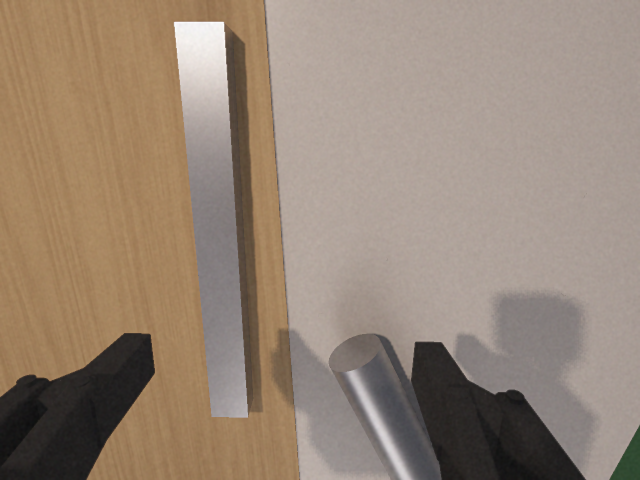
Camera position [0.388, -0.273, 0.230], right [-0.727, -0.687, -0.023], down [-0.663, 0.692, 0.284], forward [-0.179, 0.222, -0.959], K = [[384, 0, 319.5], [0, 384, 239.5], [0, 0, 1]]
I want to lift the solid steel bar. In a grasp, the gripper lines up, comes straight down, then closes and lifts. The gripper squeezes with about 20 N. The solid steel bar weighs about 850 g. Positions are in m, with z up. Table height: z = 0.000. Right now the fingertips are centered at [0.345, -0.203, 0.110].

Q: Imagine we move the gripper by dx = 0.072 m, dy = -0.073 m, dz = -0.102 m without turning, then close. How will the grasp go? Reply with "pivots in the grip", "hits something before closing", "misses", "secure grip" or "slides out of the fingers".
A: hits something before closing

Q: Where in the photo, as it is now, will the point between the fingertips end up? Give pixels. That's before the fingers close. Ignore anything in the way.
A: [294, 82]

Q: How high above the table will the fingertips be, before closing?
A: 0.007 m
